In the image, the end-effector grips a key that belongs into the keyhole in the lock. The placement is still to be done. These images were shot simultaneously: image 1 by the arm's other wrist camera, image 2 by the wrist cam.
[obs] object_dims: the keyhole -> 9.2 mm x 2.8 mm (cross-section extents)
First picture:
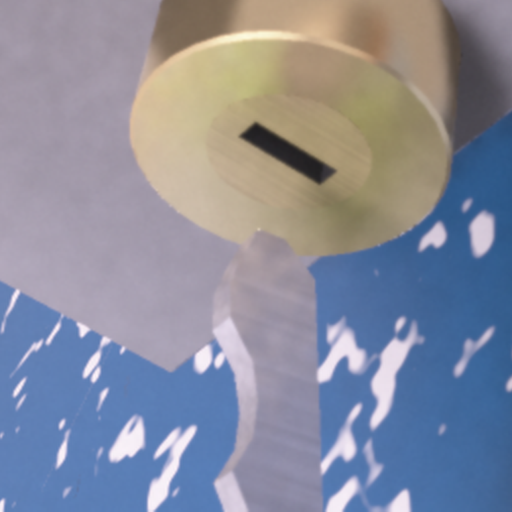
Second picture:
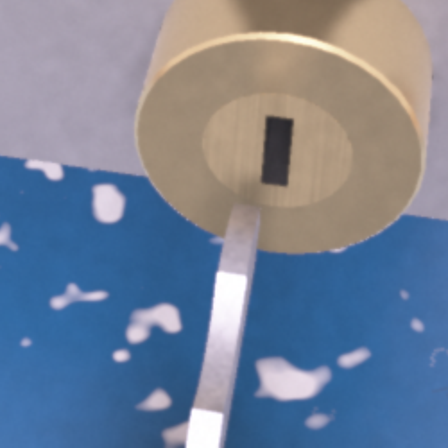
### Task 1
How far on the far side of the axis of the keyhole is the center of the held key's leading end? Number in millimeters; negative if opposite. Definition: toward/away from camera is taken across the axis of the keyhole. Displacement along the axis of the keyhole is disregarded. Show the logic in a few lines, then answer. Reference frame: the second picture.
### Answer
The second picture: leading end at (246, 213), keyhole at (277, 151)
The first picture: leading end at (263, 240), keyhole at (288, 153)
Let g be the gap along the axis, d the offset away from the second picture's camera, and s the offset to the right in the second picture
s ≈ -1.7 mm
In the second picture it looks 6.3 mm out along the axis: 0.68 g + 0.73 d + 0.01 s = 6.3
In the first picture it looks -0.8 mm across the axis (right is positive): 0.83 d + 0.55 s = -0.8
Solving: g = 9.1 mm, d = 0.2 mm
So: 0.2
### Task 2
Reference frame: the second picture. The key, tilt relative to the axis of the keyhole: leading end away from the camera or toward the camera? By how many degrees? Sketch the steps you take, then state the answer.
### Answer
If it were straight, the key would be seen about 45° from end-on
It's seen about 56° from end-on
Its rear end leans 56 - 45 = 11° away from the camera, so its leading end points toward the camera
So: toward, 11°
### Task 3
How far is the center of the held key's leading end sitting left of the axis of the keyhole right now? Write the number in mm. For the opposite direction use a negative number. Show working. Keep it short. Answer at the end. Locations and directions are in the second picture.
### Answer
Leading end at (246, 213), keyhole at (277, 151)
Gap along the axis ≈ 9.0 mm
Pushed straight in, it lands at (259, 149)
Its miss has a component of 17.6 px left
Scale that way ≈ 10.17 px/mm
Offset = 17.6 / 10.17 = 1.7 mm
So: 1.7
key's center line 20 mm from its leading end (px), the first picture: (266, 455)
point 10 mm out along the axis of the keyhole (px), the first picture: (272, 239)
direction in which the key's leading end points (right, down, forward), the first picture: [-0.01, -0.74, 0.67]
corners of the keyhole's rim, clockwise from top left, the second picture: (265, 114), (294, 118), (287, 187), (260, 183)
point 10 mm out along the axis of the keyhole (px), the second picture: (263, 222)
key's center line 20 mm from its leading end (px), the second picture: (212, 404)
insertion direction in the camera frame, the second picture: [0.19, -0.58, 0.79]
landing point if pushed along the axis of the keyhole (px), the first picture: (277, 163)
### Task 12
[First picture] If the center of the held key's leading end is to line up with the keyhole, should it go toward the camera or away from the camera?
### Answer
toward
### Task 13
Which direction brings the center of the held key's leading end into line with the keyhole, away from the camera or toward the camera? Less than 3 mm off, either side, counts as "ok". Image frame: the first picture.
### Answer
ok
